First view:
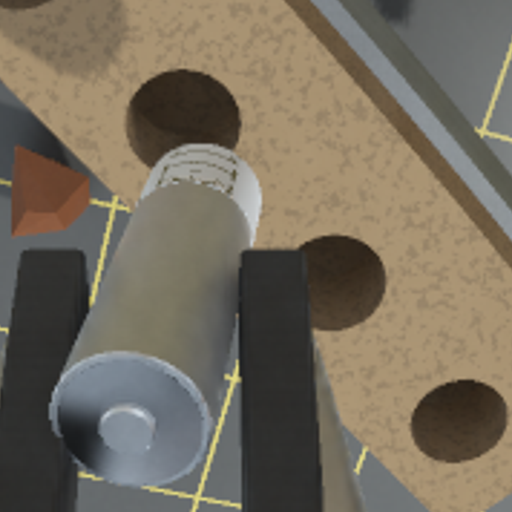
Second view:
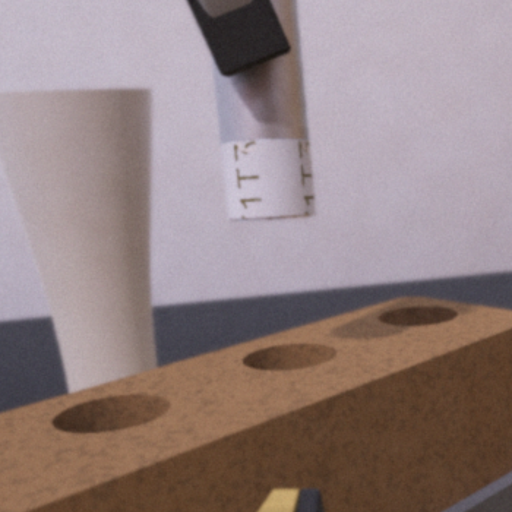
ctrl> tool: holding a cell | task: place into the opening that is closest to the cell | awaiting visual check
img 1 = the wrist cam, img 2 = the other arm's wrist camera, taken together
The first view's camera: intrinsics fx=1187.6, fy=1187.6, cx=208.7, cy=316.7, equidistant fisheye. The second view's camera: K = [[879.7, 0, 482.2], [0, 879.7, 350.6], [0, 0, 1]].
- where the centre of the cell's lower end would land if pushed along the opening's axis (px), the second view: (287, 361)
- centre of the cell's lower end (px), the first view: (203, 196)
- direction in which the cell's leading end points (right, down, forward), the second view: [0.06, 0.98, 0.16]
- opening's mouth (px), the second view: (290, 356)
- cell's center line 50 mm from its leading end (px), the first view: (129, 424)
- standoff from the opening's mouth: 25 mm
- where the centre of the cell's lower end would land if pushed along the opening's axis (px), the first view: (204, 127)

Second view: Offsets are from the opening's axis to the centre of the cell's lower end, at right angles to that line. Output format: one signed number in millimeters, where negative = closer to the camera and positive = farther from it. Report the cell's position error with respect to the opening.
-3

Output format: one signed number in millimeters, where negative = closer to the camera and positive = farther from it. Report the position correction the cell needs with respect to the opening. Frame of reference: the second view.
3
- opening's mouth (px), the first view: (183, 124)
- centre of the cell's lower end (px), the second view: (272, 218)

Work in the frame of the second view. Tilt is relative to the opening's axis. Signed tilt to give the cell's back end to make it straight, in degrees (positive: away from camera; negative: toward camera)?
-7°

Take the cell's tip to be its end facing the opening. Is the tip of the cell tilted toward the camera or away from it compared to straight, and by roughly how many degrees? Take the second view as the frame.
Toward the camera, 7°

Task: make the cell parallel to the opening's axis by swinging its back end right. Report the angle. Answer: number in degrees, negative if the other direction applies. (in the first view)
+7
